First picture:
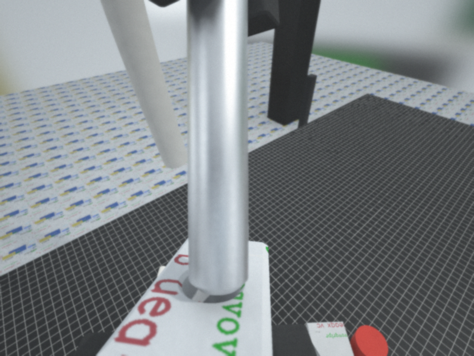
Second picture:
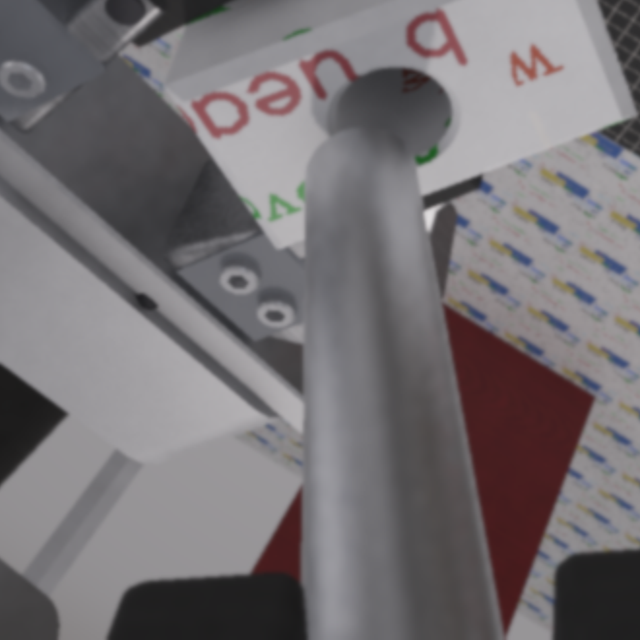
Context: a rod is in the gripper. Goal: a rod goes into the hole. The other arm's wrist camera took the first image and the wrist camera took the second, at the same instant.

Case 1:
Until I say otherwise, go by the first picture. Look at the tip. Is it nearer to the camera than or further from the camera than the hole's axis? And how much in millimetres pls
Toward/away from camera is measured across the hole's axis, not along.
nearer, 5 mm
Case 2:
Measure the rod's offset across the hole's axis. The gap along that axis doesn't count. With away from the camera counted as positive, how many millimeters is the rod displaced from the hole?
-5 mm
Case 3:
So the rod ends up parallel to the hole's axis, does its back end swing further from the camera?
no
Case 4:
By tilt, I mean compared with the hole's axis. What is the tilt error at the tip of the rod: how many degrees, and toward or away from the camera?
8° toward the camera
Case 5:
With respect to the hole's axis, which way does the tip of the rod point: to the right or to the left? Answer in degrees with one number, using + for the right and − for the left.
4
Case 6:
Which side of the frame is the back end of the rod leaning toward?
Left
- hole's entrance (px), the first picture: [211, 281]
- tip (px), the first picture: [219, 284]
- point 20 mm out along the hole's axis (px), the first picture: [216, 194]
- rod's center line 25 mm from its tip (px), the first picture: [218, 160]
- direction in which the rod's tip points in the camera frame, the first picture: [0.01, 1.00, 0.02]
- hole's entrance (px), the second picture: [394, 119]
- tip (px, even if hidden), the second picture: [360, 166]
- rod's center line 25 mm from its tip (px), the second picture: [374, 320]
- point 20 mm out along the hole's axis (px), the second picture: [393, 249]
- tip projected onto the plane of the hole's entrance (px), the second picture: [361, 150]
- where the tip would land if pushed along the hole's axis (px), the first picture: [218, 296]
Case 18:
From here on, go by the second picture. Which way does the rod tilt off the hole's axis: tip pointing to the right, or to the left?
left
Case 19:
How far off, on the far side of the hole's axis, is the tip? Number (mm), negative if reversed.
4
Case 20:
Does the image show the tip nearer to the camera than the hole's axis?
no
